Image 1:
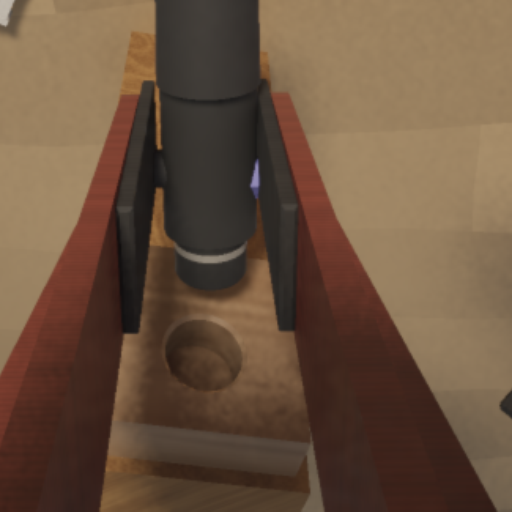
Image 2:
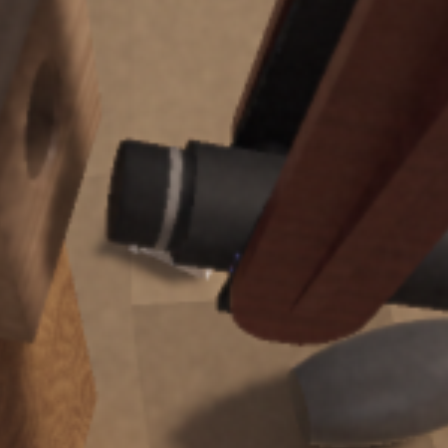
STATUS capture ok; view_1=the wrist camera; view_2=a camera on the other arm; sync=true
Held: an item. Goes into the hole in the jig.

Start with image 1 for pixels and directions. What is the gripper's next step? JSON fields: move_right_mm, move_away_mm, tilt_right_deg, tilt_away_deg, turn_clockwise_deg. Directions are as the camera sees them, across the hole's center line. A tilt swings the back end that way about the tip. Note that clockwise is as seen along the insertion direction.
{"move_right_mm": 2.7, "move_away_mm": -10.4, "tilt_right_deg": 14, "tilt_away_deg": -14, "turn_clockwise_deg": 0}
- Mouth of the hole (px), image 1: (204, 351)
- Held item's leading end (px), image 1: (210, 269)
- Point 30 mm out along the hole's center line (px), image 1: (241, 224)
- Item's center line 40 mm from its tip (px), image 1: (207, 44)
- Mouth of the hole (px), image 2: (44, 122)
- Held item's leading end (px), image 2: (115, 190)
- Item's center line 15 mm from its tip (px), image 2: (236, 211)
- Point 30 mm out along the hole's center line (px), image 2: (311, 163)
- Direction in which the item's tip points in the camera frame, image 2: [-0.96, -0.11, -0.24]
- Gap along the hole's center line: 7.0 mm
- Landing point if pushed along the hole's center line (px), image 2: (57, 181)
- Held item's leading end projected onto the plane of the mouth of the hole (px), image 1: (203, 295)
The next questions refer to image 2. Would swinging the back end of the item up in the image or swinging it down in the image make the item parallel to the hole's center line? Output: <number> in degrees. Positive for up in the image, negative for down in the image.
1
